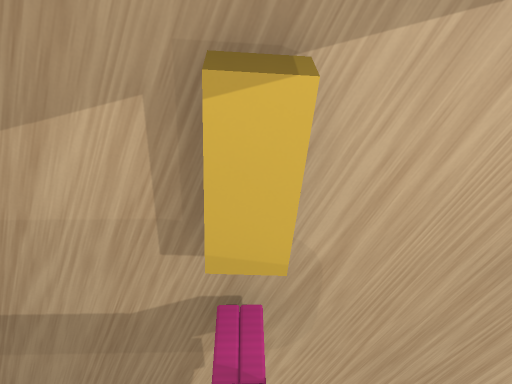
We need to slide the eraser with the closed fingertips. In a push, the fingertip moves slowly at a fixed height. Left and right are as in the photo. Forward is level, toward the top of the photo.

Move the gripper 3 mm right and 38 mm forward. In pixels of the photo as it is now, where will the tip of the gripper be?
(247, 233)

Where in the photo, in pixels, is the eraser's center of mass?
(252, 177)

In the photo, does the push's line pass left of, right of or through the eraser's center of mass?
Through it

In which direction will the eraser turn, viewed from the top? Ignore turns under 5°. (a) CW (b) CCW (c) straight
c

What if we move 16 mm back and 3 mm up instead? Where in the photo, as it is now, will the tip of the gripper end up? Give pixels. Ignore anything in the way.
(241, 353)
